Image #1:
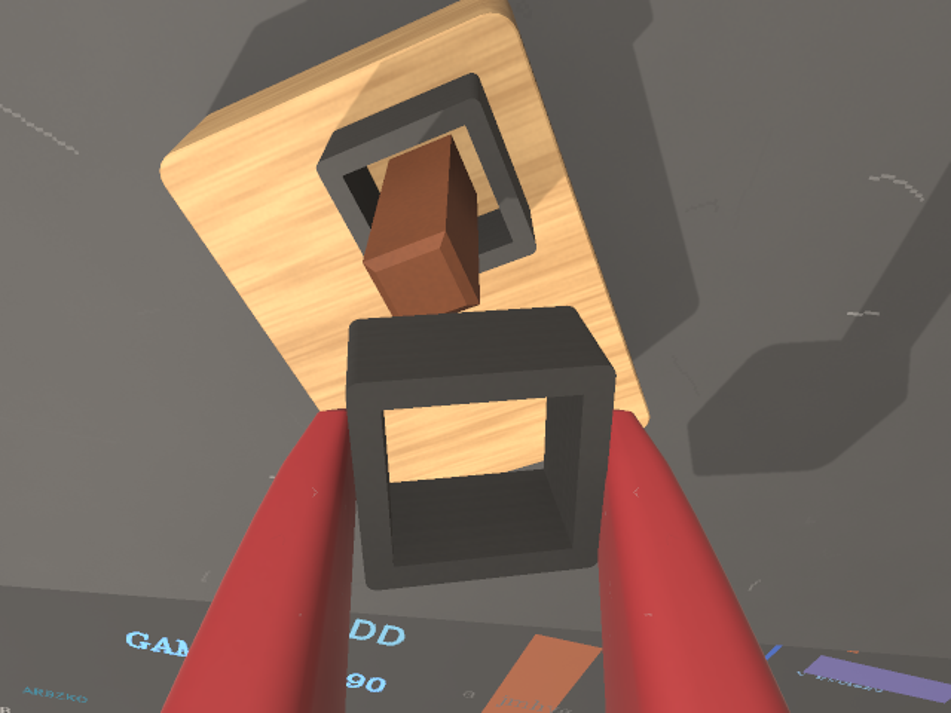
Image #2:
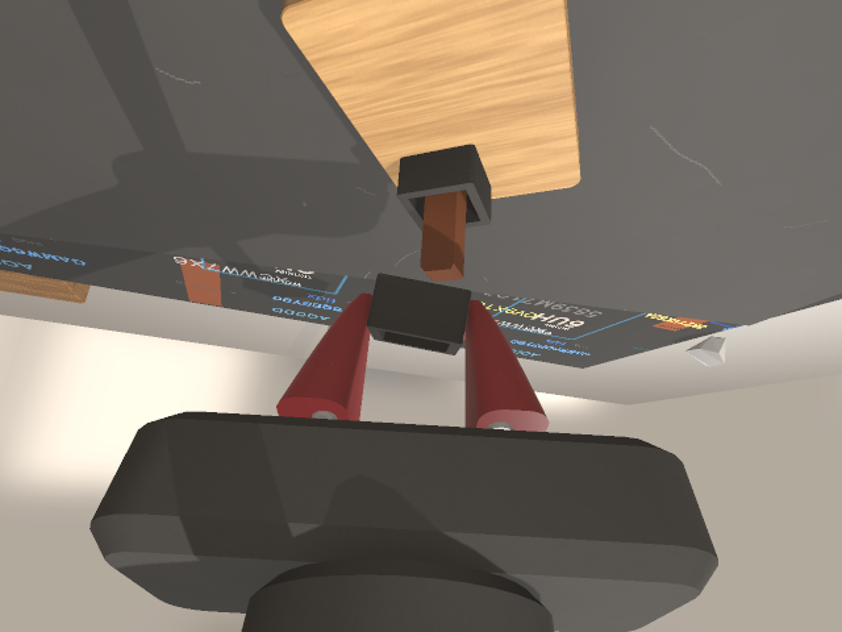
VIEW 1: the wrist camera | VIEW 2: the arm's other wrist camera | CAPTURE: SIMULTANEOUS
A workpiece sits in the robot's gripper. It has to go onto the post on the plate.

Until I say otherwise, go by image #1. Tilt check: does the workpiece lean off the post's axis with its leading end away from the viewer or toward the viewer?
Away

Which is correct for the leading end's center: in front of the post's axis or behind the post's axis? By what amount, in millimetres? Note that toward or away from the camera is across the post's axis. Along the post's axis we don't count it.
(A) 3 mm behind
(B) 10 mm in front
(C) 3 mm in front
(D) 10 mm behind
D

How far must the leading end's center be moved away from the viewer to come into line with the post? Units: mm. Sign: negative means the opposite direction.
-10

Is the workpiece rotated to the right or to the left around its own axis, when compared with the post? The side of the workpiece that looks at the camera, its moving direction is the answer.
Right

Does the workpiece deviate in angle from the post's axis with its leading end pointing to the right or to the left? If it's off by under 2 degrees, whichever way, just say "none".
Left

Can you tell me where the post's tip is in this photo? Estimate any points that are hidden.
(421, 289)

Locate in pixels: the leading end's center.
(466, 409)

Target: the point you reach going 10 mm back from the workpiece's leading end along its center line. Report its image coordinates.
(477, 457)

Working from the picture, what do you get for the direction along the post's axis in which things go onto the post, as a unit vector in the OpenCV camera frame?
[-0.01, -0.57, 0.82]

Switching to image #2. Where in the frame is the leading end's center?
(424, 293)

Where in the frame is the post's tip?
(442, 275)

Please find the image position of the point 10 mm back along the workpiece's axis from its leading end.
(417, 325)

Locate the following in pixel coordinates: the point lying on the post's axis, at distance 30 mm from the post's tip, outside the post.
(437, 366)

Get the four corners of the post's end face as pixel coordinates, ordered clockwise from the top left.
(425, 271), (450, 269), (458, 279), (433, 282)

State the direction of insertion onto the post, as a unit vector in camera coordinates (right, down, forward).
[0.06, -0.94, 0.32]

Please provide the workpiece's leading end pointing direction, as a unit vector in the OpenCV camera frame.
[0.19, -0.96, 0.19]

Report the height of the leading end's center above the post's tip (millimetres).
11

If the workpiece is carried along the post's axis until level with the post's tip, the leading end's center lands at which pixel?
(426, 260)

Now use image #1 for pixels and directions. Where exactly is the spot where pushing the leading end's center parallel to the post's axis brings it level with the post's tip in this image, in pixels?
(466, 358)

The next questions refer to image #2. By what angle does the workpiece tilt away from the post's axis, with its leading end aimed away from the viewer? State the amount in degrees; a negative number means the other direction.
-7

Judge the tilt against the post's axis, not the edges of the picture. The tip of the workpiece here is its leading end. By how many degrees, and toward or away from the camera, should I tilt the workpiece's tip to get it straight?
7 degrees, away from the camera.
